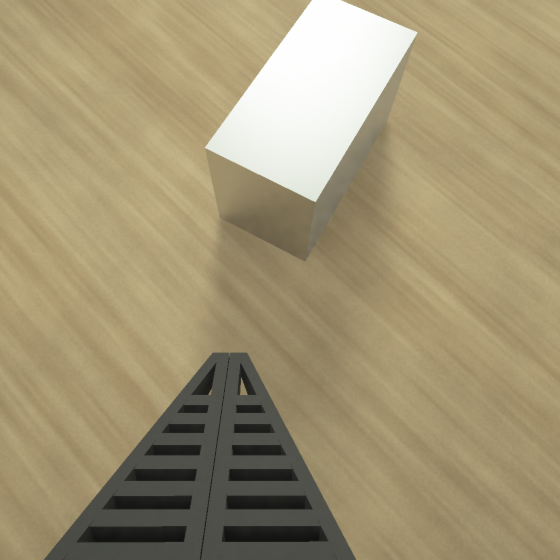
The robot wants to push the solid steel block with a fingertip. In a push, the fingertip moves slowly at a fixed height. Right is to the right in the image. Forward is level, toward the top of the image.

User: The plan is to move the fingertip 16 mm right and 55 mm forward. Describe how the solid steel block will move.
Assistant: It slides along with almost no turn.
